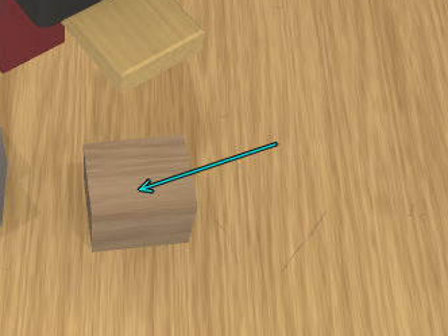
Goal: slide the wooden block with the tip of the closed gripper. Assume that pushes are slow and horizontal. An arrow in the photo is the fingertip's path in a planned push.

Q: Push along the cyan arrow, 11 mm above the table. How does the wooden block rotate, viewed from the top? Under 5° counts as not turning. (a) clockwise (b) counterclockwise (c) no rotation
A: b
